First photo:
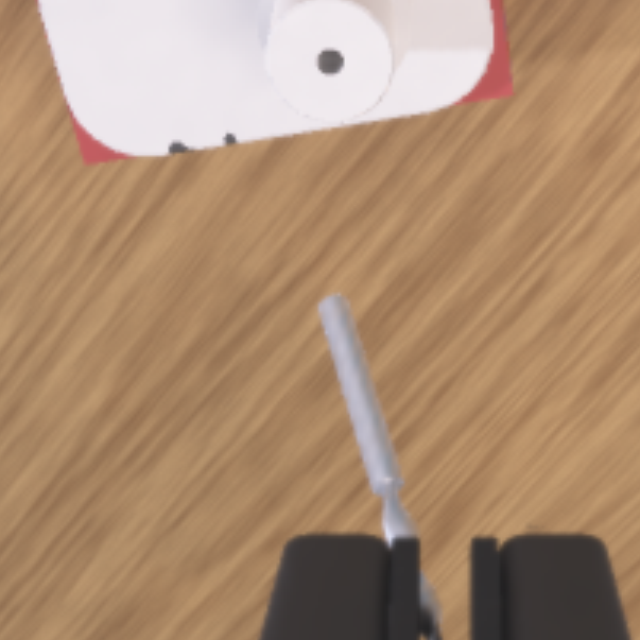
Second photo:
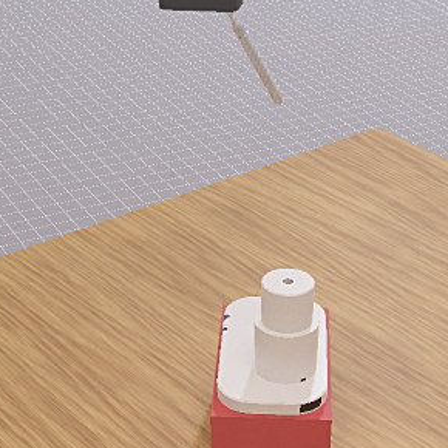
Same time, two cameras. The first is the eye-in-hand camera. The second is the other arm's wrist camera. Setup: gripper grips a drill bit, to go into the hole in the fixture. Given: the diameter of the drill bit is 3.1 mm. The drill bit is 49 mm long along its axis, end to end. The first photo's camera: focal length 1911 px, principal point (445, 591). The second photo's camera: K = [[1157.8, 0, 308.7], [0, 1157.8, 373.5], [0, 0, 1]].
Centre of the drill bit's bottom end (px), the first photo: (332, 302)
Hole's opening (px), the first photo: (330, 62)
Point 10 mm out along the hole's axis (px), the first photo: (326, 93)
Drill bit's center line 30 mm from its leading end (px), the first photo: (410, 559)
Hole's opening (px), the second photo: (288, 281)
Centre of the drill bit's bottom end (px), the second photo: (280, 101)
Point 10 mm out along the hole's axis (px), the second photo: (289, 251)
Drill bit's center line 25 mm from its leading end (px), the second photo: (236, 24)
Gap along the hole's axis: 56.4 mm
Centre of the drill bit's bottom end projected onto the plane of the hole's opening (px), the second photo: (275, 284)
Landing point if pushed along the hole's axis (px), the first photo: (351, 88)

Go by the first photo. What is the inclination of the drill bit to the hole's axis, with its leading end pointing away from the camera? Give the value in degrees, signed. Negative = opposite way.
-24

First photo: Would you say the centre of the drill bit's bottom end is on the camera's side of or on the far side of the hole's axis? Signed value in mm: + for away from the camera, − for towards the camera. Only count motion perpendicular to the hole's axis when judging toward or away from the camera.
+3.0

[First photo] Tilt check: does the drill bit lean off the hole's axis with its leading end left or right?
Left

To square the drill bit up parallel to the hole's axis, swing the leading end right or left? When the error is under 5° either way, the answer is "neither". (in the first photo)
Right

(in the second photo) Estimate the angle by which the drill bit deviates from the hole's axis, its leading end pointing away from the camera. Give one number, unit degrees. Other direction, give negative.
+12

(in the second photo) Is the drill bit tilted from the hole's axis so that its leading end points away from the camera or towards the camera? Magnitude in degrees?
Away, 12°
